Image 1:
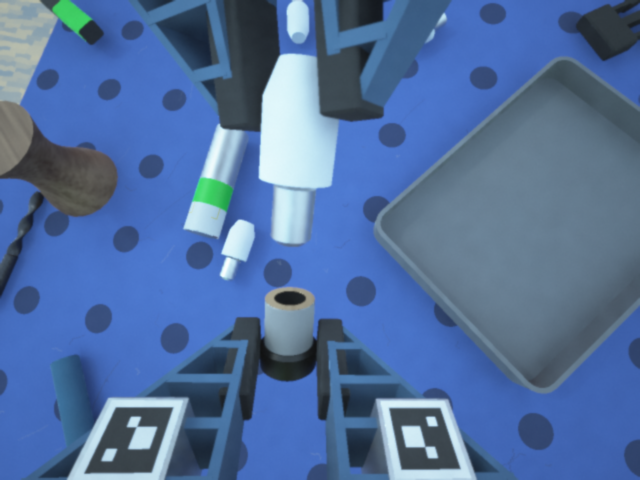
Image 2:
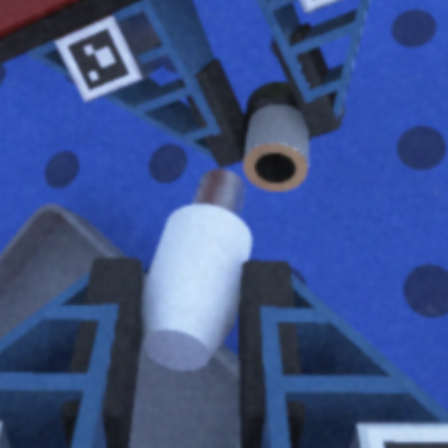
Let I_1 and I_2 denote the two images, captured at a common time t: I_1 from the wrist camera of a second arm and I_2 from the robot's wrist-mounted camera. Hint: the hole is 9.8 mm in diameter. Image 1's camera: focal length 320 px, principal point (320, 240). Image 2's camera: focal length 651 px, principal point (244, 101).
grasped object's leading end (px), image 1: (290, 242)
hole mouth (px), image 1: (290, 298)
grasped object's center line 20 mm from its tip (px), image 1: (298, 151)
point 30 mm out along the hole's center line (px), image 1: (293, 200)
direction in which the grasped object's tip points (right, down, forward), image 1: [-0.11, 0.94, 0.33]
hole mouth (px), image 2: (275, 168)
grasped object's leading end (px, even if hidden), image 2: (223, 182)
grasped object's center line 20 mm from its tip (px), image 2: (201, 262)
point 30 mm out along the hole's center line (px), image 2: (266, 269)
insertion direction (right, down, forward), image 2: [0.10, -0.59, 0.80]
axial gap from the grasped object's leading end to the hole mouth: 2.39 cm
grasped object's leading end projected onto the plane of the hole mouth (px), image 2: (237, 108)
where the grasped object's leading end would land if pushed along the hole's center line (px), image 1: (287, 333)
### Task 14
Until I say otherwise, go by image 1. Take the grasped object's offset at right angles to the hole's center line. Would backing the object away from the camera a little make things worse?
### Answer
No
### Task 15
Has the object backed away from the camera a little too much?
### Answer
No
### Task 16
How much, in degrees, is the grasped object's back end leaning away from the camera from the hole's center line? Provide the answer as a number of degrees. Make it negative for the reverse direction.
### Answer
-2.6
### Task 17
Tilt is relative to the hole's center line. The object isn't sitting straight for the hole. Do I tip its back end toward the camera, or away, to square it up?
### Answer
Away
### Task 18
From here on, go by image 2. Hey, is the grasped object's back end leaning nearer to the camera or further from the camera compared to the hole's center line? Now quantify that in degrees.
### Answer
0.5° nearer
